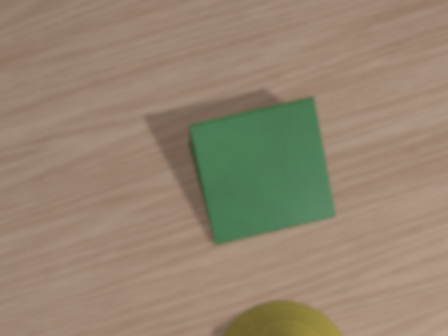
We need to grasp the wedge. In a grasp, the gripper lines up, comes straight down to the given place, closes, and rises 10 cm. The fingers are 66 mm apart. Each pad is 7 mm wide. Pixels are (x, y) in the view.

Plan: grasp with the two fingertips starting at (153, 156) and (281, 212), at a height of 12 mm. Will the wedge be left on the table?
Yes.
